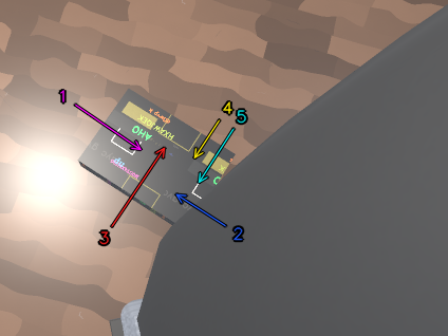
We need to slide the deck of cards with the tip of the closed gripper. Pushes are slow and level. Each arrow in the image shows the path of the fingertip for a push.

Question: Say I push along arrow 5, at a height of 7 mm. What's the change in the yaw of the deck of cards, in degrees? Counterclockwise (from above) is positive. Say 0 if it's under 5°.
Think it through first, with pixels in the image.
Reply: The push goes from (233, 128) to (199, 182).
In the image, it goes mostly down.
The center of mass is at (156, 160).
The push's line passes right of the center of mass.
Pushing down, right of the center of mass, turns it clockwise.
Answer: -29
